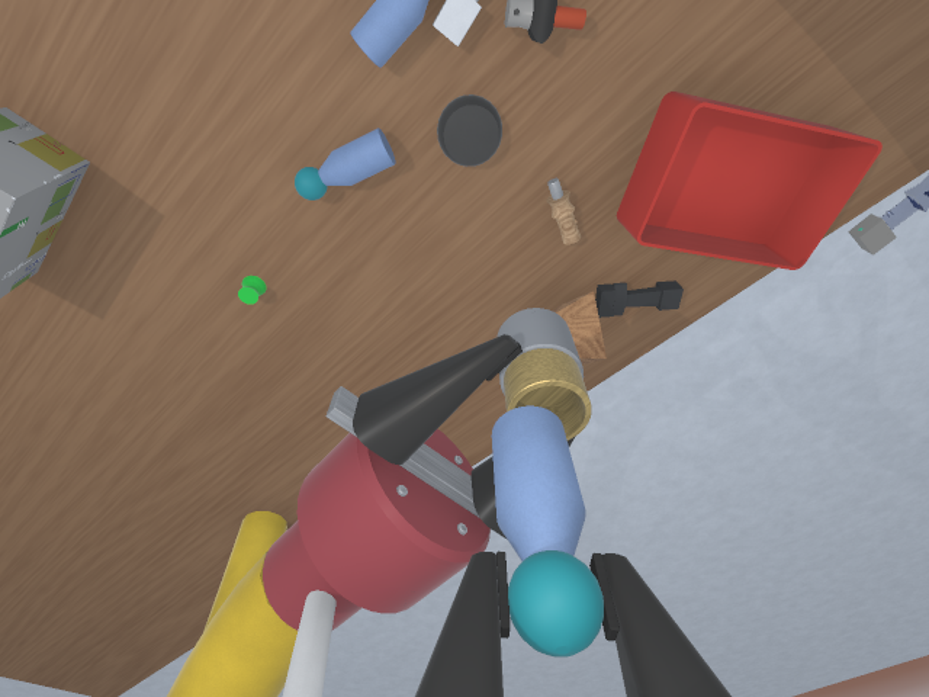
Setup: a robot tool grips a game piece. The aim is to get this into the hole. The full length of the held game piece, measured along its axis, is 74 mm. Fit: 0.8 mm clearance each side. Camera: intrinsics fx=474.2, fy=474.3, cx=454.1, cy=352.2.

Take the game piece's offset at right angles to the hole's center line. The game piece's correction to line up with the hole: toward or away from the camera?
Away

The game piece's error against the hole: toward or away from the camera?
Toward

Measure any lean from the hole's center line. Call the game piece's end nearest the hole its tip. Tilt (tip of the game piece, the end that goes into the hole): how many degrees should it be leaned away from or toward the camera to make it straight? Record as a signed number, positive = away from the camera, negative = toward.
-2°

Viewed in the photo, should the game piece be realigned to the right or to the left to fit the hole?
Right

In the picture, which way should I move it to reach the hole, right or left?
right

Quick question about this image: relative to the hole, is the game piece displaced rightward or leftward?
It's displaced leftward.
